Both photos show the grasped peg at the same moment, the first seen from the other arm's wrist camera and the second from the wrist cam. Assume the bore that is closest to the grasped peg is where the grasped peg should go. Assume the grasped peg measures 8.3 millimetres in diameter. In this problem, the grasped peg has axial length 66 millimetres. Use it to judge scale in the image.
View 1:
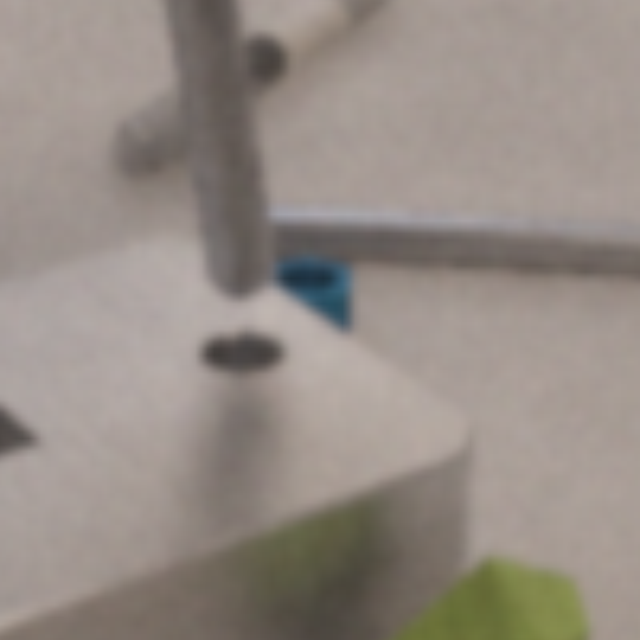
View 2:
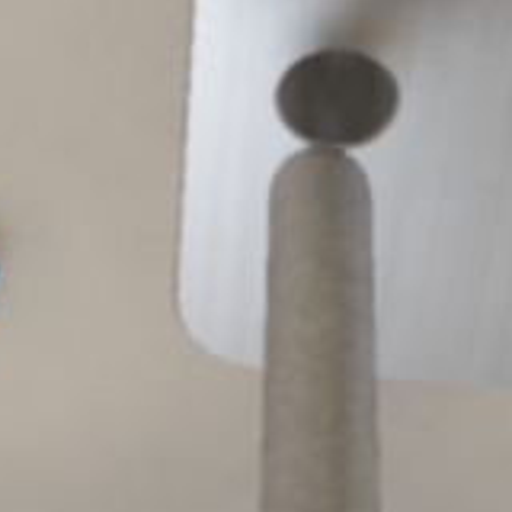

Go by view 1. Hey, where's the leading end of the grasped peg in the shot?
(246,297)
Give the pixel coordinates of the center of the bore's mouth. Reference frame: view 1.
(242,351)
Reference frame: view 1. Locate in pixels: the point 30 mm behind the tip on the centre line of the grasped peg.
(208,45)
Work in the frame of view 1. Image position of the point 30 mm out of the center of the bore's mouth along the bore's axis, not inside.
(241,112)
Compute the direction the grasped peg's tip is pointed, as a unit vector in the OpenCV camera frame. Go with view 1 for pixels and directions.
[0.12, 0.87, 0.47]
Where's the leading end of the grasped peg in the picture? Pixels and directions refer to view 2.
(319,157)
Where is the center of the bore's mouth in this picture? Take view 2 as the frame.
(337,100)
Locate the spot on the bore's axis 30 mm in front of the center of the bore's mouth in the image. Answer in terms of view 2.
(335,362)
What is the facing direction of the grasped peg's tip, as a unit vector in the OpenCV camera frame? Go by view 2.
[0.00, -0.73, 0.68]
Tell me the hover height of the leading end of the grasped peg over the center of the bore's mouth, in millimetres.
6.2 mm
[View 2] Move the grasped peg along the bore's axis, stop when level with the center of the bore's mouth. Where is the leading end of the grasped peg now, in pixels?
(320,110)
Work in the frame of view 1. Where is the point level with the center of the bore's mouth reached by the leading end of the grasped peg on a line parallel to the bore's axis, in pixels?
(246,344)
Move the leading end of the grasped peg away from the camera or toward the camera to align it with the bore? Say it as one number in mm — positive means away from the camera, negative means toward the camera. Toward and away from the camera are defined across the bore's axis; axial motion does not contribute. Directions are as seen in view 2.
-1.1
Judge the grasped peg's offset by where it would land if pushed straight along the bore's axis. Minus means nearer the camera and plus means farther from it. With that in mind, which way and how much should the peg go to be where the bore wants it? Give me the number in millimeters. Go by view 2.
-1.1 mm
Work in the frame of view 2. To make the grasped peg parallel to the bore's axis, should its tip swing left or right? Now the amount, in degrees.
right, 1°
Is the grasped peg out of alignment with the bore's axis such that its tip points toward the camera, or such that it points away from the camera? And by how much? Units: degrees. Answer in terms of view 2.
toward, 12°
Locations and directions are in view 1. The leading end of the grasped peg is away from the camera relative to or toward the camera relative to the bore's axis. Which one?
away
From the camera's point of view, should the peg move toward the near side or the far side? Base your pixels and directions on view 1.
Toward the near side.
